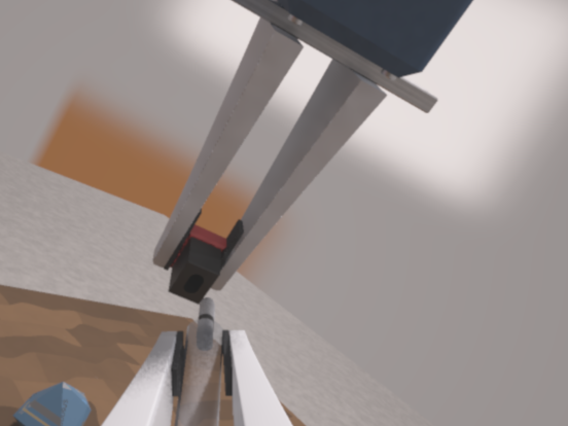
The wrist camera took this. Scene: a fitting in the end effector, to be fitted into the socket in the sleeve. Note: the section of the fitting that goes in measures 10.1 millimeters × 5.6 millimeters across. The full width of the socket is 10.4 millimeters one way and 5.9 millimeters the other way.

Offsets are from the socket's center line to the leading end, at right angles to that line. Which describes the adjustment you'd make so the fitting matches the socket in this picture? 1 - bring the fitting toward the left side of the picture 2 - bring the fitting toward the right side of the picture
1

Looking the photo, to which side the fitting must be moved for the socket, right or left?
Left

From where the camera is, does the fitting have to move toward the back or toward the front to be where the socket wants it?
front

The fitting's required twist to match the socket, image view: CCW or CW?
CW
